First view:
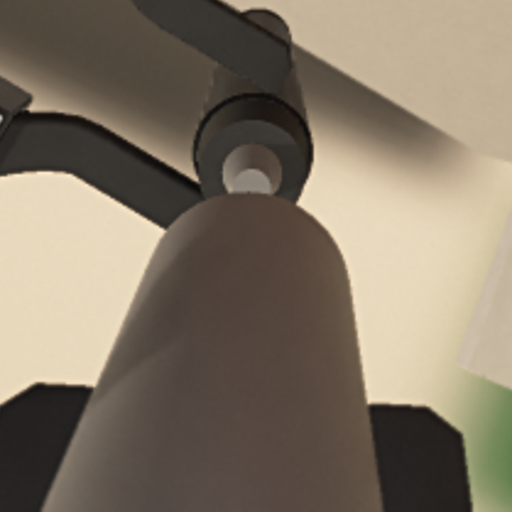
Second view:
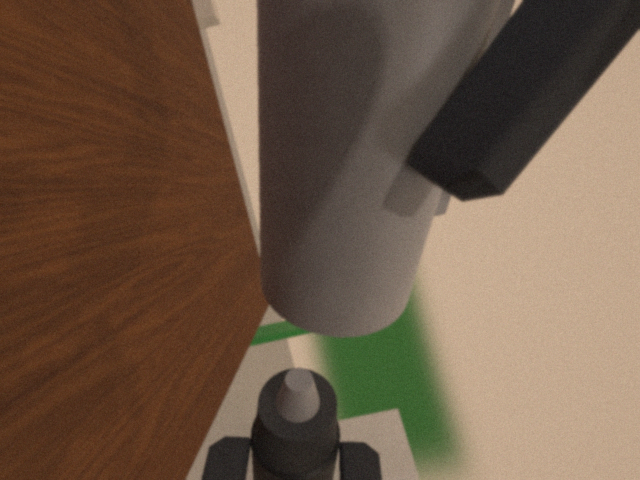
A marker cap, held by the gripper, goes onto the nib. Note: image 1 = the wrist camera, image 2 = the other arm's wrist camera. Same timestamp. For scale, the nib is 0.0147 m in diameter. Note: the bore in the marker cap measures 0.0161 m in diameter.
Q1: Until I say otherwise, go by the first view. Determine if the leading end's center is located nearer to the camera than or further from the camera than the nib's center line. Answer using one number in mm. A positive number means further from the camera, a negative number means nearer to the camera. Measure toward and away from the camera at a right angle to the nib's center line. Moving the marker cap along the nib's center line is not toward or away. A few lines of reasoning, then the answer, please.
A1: The first view: leading end at (247, 293), nib at (251, 187)
The second view: leading end at (334, 280), nib at (299, 379)
Let g be the gap along the axis, d the offset away from the first view's camera, and s the offset to the right in the first view
s ≈ 0.0 mm
In the first view it looks 9.8 mm out along the axis: 0.29 g + 0.96 d = 9.8
In the second view it looks 12.7 mm out along the axis: 0.58 g + 0.39 d + 0.72 s = 12.7
Solving: g = 18.9 mm, d = 4.5 mm
Answer: +4.5
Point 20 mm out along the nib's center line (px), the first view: (248, 251)
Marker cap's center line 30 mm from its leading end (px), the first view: (221, 485)
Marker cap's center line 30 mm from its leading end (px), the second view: (370, 28)
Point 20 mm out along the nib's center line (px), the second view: (305, 282)
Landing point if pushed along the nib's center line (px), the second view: (324, 368)
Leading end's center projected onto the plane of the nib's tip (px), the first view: (250, 226)
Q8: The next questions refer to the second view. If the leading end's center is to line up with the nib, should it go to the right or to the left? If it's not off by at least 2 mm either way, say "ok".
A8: Left
